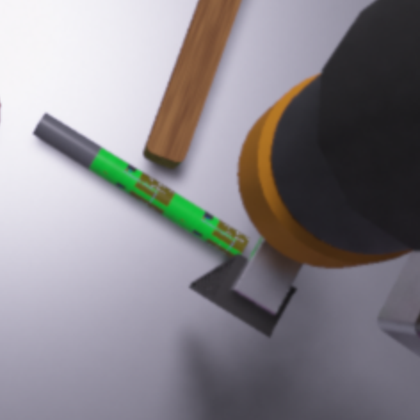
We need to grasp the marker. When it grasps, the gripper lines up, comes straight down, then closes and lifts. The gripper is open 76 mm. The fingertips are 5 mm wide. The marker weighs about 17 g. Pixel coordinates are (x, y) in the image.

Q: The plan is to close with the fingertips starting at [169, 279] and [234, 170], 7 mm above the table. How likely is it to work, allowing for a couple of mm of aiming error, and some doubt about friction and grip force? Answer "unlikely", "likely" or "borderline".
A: likely
